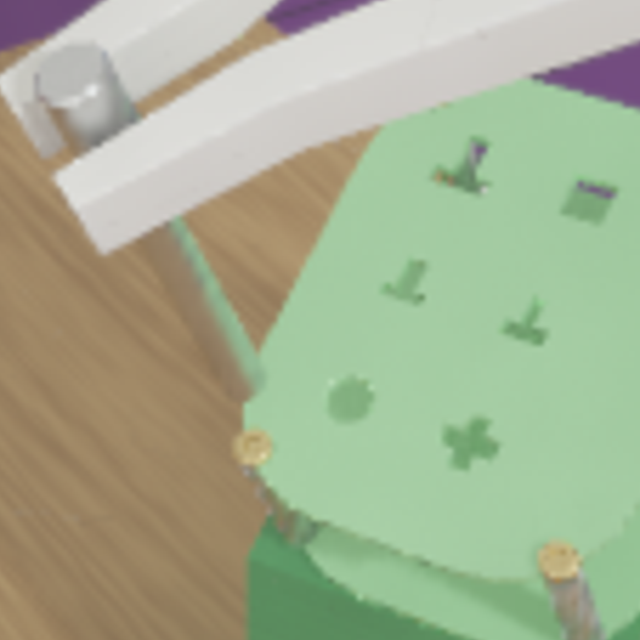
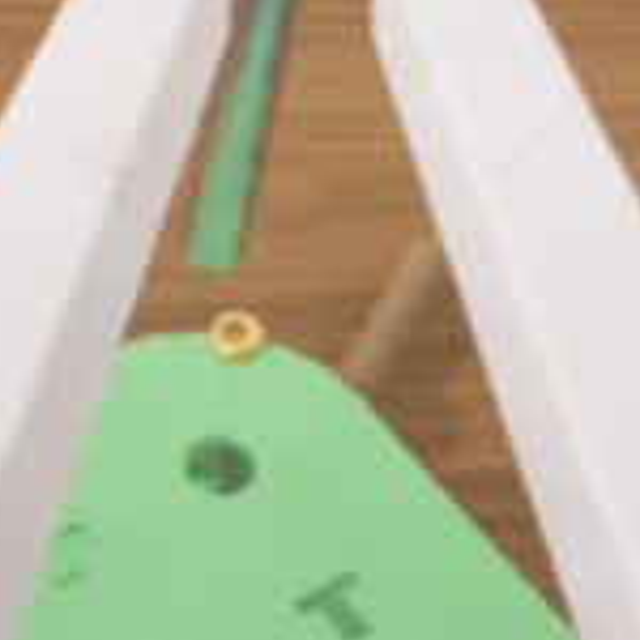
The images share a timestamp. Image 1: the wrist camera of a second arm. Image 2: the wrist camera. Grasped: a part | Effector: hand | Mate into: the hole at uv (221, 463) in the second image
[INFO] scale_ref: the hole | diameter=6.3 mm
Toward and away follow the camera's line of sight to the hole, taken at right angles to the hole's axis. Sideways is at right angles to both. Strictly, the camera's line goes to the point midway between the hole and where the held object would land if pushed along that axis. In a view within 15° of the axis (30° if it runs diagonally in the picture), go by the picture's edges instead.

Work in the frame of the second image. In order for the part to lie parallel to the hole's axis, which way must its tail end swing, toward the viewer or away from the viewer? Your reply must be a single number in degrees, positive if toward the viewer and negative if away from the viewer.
-1
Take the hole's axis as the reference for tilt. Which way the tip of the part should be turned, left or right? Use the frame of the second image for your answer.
It should be turned to the right.
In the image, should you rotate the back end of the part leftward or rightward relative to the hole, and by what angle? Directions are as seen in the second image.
Leftward, 9°
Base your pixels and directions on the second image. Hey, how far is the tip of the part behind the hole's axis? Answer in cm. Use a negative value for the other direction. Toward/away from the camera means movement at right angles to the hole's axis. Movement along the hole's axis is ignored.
1.03
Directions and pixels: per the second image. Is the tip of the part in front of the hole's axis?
no
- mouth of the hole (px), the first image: (348, 399)
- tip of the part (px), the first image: (245, 383)
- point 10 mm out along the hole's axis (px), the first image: (332, 364)
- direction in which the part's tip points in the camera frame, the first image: [0.33, 0.49, 0.81]
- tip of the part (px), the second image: (211, 244)
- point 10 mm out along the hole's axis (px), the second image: (218, 402)
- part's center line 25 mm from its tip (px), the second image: (254, 44)
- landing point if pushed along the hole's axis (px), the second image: (217, 367)
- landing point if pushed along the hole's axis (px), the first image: (281, 446)
